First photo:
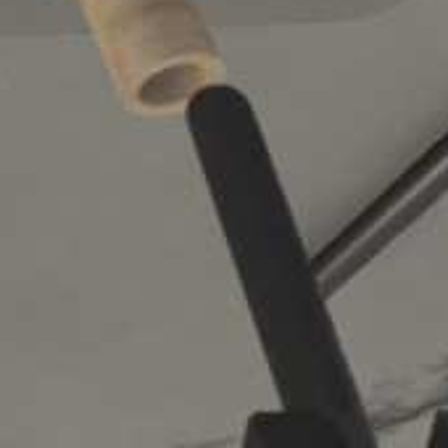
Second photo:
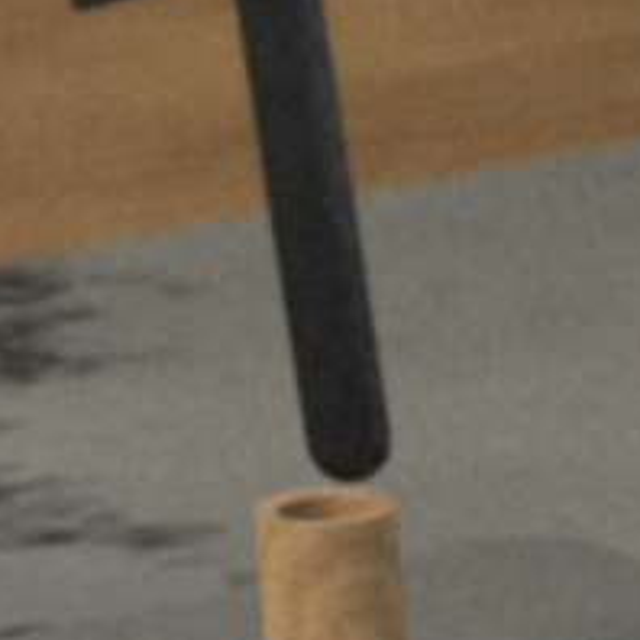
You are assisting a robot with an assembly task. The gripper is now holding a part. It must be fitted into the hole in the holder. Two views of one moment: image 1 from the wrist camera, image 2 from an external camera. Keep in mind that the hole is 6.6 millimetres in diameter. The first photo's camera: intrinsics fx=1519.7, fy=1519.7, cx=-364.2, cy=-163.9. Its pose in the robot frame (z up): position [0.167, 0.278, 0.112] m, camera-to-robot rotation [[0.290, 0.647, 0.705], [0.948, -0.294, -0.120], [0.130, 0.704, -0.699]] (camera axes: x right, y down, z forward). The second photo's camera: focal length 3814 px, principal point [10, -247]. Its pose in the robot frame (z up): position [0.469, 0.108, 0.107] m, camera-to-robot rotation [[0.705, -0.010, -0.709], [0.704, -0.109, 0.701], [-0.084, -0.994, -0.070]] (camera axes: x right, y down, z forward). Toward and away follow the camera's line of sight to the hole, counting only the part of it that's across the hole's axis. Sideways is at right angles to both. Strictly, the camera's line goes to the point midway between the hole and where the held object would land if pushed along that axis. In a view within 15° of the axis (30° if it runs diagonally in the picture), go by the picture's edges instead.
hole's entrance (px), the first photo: [174, 86]
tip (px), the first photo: [210, 89]
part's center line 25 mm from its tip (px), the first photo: [300, 344]
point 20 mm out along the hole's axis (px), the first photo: [263, 279]
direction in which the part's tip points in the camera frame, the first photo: [-0.03, -0.72, 0.70]
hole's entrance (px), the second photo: [325, 506]
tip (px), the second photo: [355, 479]
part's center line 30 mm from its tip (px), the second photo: [288, 61]
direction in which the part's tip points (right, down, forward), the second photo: [0.16, 0.98, 0.13]
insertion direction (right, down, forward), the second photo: [0.08, 0.99, 0.07]
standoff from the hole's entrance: 1.2 mm
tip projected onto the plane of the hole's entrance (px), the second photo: [356, 496]
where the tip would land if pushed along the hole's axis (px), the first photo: [205, 79]
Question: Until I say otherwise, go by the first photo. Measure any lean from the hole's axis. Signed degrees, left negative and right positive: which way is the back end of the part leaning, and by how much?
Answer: -5°
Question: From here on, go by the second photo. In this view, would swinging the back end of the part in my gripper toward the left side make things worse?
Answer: Yes
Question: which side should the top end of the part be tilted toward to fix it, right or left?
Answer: right
